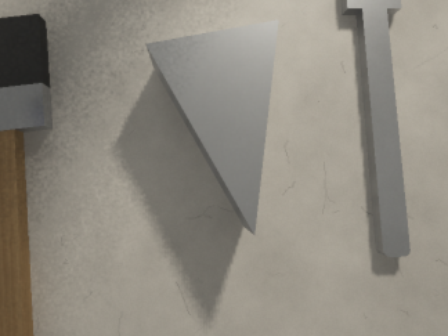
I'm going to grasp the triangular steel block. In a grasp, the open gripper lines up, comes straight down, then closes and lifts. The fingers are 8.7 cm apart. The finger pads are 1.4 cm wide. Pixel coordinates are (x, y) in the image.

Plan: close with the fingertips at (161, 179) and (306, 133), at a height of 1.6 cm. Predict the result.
It slips out of the fingers as they lift.
